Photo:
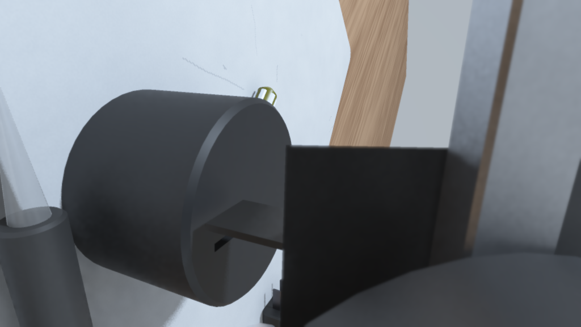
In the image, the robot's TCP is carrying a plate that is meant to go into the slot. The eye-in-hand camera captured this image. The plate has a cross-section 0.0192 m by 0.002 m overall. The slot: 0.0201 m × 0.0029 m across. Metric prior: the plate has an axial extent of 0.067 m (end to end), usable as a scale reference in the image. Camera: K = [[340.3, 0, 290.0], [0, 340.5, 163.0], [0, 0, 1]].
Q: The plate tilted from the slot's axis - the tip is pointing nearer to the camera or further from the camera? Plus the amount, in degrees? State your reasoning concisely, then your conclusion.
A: If it were straight, the plate would be seen about 59° from end-on
It's seen about 59° from end-on
Its rear end leans 59 - 59 = 0°
So: 0°
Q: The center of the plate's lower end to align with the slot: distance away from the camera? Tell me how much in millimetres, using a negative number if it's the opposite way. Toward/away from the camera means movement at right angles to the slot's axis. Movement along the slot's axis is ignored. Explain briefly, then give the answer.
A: Tip at (225, 213), slot at (232, 234)
Gap along the axis ≈ 3.5 mm
Pushed straight in, it lands at (215, 211)
Its miss has a component of 22.8 px nearer to the camera
Scale that way ≈ 1.66 px/mm
Offset = 22.8 / 1.66 = 13.7 mm
So: +13.7
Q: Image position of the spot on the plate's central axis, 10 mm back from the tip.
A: (255, 220)
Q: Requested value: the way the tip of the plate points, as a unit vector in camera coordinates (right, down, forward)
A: [-0.91, -0.14, 0.38]
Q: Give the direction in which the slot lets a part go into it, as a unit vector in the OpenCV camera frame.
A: [-0.91, -0.14, 0.38]
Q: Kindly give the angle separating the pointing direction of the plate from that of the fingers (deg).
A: 62
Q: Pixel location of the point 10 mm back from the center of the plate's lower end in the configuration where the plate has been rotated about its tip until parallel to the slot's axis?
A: (255, 220)
